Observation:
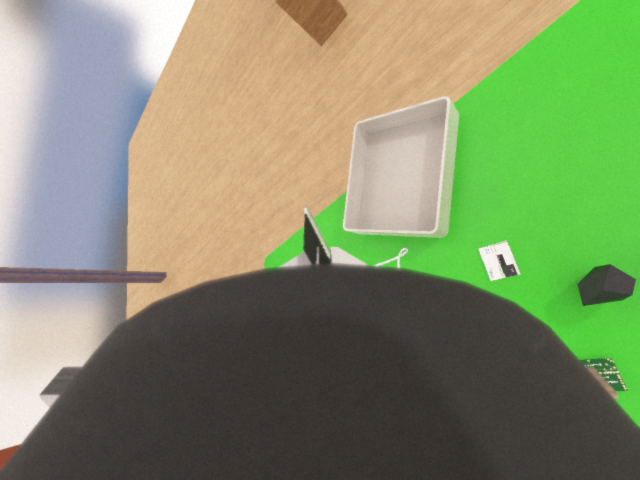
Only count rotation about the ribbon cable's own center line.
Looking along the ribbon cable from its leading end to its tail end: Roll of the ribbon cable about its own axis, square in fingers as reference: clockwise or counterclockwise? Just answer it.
clockwise
